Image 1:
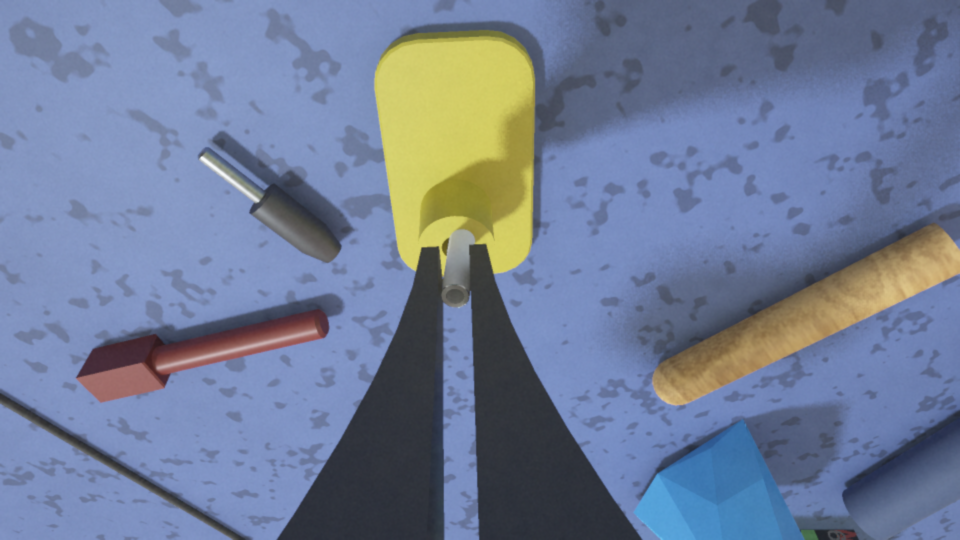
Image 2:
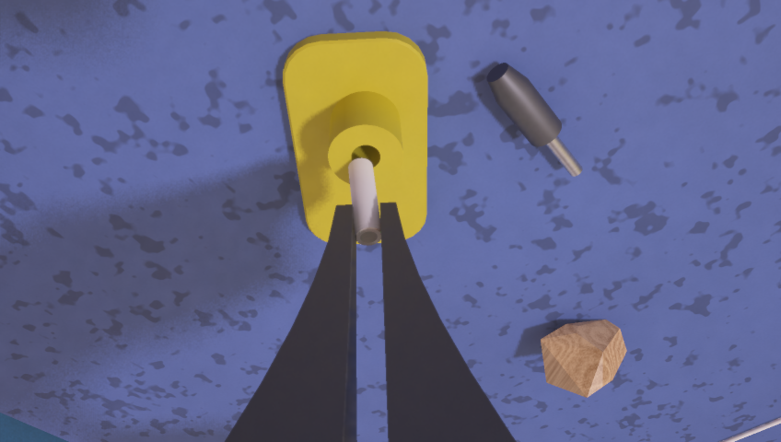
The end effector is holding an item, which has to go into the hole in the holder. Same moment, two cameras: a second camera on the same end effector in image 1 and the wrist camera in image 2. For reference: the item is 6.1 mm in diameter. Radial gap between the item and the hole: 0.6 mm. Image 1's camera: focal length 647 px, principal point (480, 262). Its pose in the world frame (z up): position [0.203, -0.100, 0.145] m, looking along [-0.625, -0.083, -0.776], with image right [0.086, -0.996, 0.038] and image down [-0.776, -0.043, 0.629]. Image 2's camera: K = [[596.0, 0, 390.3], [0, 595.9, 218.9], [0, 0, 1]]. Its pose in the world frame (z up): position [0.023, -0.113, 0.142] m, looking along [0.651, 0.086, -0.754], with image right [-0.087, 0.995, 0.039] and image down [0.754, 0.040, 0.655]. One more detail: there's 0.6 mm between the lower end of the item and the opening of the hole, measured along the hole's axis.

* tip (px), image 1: (462, 240)
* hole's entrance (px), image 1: (456, 247)
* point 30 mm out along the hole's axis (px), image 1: (457, 337)
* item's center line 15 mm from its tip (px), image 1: (457, 275)
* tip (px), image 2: (360, 167)
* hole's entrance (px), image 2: (365, 157)
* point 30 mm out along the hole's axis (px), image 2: (366, 240)
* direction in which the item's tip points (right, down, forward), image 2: [-0.12, -0.73, 0.67]
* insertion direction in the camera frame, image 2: [-0.04, -0.66, 0.75]
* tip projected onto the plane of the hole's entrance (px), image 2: (360, 166)
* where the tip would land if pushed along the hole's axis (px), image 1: (462, 238)
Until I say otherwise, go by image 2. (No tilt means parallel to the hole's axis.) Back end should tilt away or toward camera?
toward
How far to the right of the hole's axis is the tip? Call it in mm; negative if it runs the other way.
-1.3
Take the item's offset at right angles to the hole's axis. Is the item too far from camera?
Yes
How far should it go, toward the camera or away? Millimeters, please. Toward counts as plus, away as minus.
+2.6 mm
